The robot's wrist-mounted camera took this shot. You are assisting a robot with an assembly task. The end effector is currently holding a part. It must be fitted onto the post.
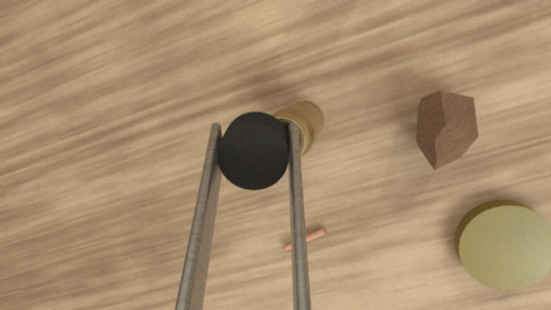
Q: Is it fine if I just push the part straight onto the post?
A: No. Tilt the part's back end 9° to the left and 8° toward the top of the picture, pivoting on its leading end. Move the part 7.6 mm to the right and 1.2 mm toward the bottom of the picture. Then slide it straight on.
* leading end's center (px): [256, 143]
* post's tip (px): [281, 141]
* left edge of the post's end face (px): [259, 140]
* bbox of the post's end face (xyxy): [259, 118, 304, 163]
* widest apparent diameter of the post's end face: 46 px
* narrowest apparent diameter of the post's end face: 44 px
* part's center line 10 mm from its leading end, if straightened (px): [250, 147]
